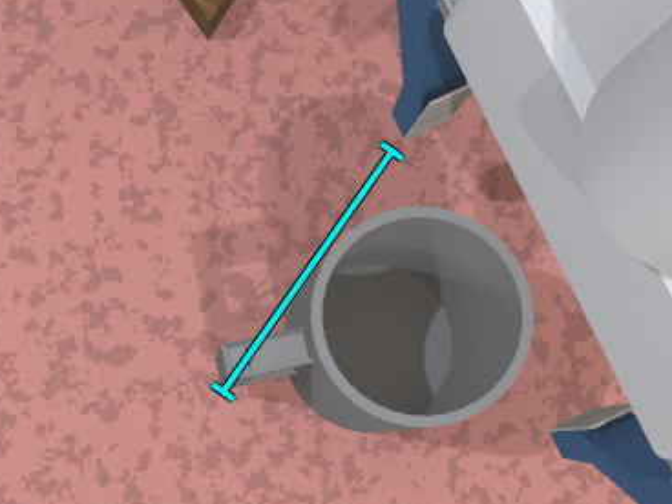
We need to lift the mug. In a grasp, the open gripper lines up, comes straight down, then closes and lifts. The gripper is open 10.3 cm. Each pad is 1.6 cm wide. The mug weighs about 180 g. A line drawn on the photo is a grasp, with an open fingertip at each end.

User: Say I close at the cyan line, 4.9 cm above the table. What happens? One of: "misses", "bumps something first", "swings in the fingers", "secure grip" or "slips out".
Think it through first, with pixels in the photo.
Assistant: Open fingertips: (223, 391) and (391, 151)
Way in: clear.
The fingers overlap it by 3.4 cm from their tips.
Width at the pads: 4.7 cm
Once gripped, the pads press on it head-on.
Weight: about 180 g
Center of mass: (372, 337), 3.2 cm horizontally from the middle of where it's gripped
The pads can hold that.
Answer: secure grip
